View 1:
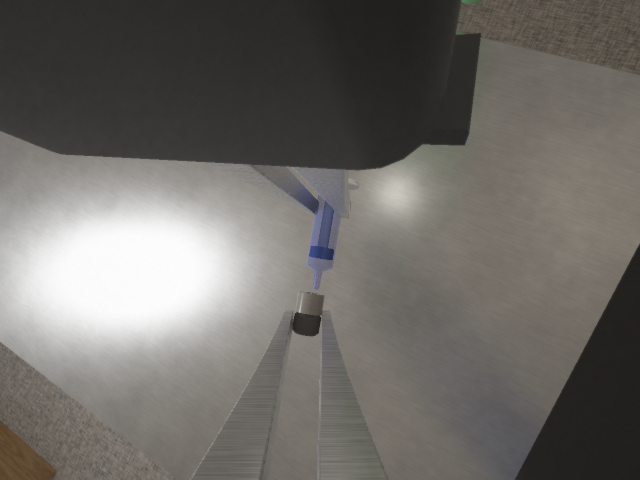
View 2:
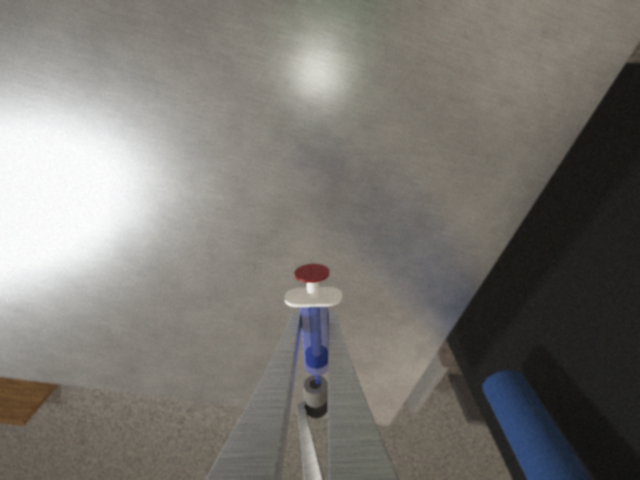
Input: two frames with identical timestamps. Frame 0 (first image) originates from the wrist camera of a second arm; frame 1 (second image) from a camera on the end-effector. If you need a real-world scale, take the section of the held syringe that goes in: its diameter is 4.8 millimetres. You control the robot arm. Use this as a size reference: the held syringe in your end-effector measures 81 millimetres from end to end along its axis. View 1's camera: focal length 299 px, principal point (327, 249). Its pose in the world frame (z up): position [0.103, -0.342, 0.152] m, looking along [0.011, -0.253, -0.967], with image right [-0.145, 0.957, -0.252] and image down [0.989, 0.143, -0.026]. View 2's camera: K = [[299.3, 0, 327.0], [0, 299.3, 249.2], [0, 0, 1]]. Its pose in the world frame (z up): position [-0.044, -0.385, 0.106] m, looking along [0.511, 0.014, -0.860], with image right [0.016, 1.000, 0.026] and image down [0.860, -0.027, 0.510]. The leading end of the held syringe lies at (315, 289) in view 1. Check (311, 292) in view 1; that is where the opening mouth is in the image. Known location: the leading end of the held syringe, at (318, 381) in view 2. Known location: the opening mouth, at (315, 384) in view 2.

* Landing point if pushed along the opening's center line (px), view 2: (318, 384)
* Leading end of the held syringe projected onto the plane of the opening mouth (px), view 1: (314, 293)
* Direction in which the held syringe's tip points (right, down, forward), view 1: [-0.16, 0.98, -0.10]
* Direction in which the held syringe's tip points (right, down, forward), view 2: [0.03, 0.91, 0.41]
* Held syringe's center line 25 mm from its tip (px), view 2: (316, 352)
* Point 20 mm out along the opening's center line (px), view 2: (313, 360)
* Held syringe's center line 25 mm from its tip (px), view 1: (322, 247)
